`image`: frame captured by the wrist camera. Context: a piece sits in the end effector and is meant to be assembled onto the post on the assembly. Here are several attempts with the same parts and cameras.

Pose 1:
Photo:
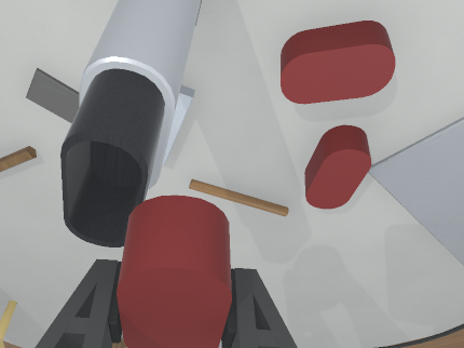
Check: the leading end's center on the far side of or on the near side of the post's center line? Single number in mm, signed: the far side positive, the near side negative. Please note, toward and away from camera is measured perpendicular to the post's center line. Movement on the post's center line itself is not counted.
9.8
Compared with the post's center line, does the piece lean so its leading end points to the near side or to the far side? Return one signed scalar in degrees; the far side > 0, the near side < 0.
3
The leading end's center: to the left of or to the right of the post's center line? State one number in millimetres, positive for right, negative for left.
18.4
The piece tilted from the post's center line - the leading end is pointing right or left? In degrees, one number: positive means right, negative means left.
-5
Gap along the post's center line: 2.6 mm

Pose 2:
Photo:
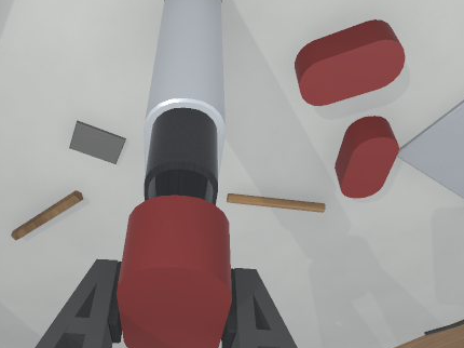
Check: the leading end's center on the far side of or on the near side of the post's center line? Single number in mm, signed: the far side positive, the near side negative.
0.0
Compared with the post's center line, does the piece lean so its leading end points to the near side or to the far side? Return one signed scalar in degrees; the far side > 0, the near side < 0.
0
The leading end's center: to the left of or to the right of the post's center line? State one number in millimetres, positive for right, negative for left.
0.0
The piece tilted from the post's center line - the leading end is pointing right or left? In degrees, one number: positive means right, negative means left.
0
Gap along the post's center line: 11.6 mm

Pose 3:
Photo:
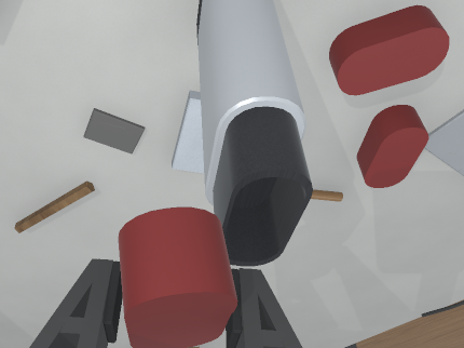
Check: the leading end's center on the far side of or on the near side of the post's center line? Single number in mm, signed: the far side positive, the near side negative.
0.1
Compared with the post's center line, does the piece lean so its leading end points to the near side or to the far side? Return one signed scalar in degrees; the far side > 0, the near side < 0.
-9
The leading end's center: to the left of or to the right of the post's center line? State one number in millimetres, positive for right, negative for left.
-20.6
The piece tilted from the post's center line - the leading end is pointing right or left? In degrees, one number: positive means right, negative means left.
-7
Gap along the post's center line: 6.3 mm

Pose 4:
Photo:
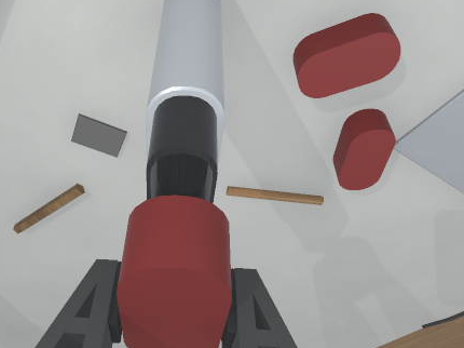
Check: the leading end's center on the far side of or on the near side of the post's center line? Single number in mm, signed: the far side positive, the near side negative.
-0.3
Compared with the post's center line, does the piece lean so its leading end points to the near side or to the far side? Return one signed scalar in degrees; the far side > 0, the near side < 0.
0
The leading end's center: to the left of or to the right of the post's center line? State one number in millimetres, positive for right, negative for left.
0.0
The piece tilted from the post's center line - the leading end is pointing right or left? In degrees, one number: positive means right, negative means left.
0
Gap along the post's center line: 17.0 mm

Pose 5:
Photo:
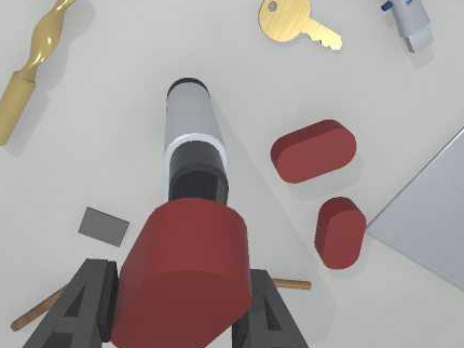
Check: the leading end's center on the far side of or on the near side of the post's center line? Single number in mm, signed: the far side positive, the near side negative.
-6.6
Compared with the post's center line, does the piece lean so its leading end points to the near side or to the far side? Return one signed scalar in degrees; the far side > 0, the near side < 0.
-20
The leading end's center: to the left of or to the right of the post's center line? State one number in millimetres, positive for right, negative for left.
-5.1
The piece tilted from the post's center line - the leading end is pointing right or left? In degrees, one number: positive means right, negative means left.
4
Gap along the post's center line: 27.8 mm

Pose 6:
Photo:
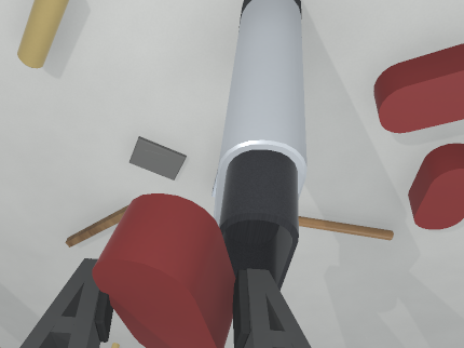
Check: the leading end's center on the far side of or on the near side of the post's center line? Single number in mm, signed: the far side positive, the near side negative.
-2.9
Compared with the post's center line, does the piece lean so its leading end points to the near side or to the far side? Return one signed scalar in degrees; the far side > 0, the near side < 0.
0
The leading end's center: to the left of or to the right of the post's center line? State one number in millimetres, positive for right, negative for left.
-14.6
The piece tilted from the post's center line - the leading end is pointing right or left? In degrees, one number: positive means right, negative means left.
10
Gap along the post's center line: 2.3 mm

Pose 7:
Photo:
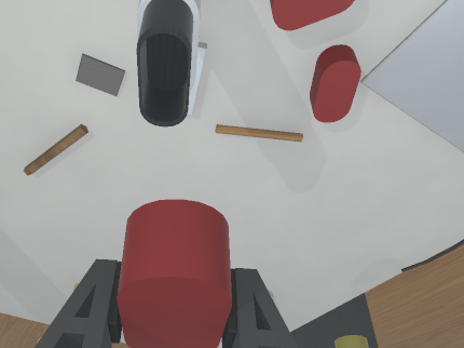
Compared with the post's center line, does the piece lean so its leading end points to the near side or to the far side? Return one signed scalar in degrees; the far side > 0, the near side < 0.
-2
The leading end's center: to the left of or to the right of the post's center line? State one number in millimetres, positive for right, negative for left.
7.3
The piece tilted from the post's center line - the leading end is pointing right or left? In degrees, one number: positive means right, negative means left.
-1
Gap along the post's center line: 66.4 mm

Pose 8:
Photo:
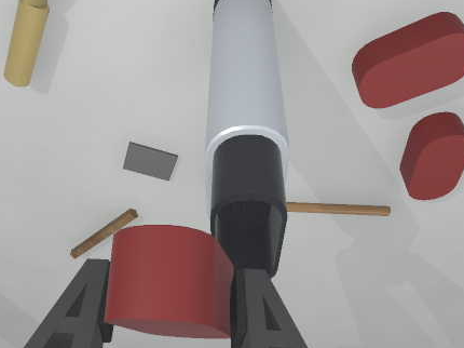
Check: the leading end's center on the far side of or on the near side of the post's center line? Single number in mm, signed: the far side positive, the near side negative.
-5.3
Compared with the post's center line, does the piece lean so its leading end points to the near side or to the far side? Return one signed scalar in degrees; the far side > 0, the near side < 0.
-21
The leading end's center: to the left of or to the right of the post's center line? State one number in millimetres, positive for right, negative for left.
-15.1
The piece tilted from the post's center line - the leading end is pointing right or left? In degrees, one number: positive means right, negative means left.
0
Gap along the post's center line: 7.1 mm
